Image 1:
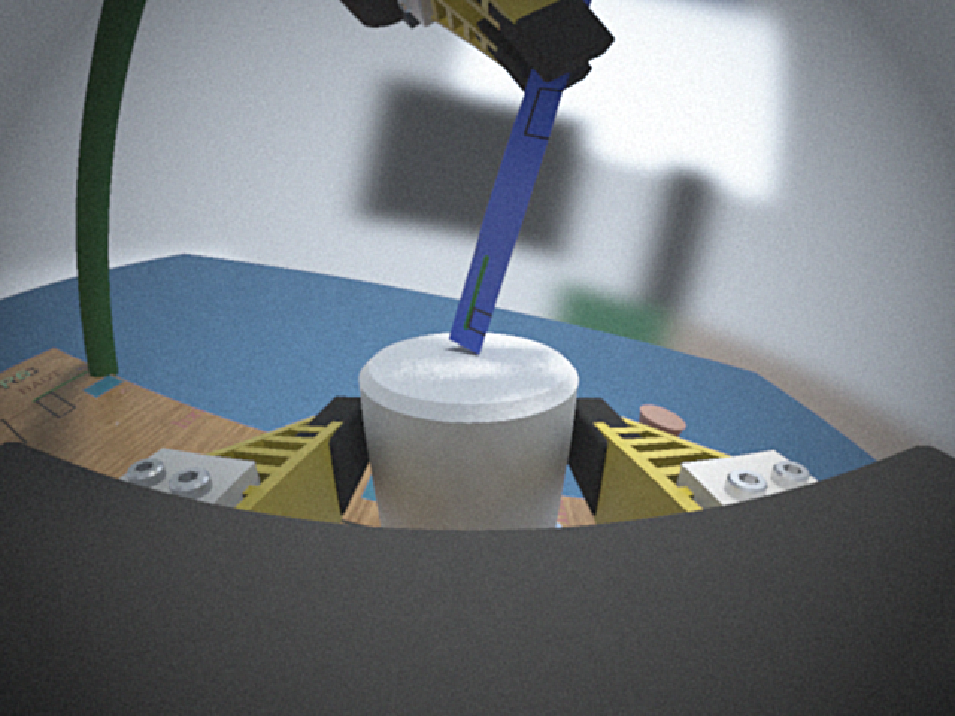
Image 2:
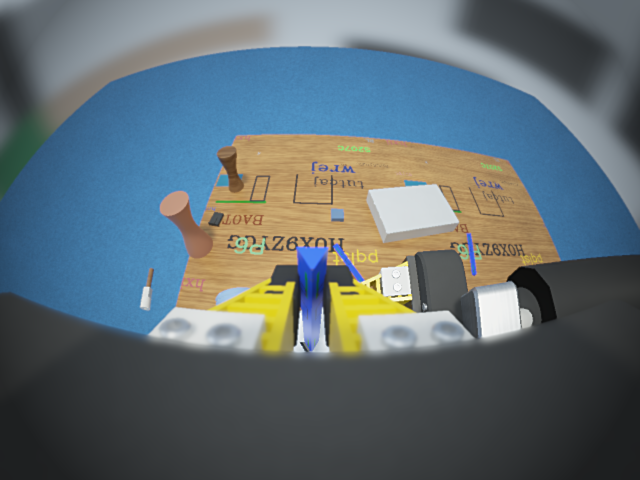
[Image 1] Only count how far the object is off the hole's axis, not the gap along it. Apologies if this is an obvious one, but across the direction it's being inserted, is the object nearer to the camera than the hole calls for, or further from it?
nearer
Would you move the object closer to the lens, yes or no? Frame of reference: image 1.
No
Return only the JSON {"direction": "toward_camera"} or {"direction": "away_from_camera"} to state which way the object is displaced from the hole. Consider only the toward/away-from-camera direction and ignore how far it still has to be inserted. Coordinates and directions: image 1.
{"direction": "toward_camera"}
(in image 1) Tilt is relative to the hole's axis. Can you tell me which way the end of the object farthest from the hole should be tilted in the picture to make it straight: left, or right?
Left
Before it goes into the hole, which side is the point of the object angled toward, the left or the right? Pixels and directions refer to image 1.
It's angled toward the left.
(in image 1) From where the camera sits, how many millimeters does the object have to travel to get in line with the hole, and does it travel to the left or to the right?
0.8 mm, to the left
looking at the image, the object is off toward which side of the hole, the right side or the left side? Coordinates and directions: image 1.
the right side
